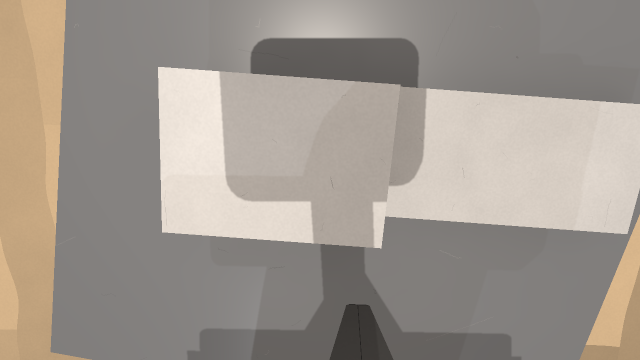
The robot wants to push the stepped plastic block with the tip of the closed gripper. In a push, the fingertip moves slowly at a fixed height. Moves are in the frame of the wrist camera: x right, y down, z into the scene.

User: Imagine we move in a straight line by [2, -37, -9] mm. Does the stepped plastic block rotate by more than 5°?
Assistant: No.

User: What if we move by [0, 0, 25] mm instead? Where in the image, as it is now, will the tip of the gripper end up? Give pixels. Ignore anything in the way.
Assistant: [350, 286]

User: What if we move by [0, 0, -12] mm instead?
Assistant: [360, 323]

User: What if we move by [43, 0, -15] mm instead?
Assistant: [526, 328]

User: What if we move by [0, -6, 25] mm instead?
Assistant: [350, 271]

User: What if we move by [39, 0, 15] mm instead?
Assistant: [465, 294]

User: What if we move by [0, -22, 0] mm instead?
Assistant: [356, 234]
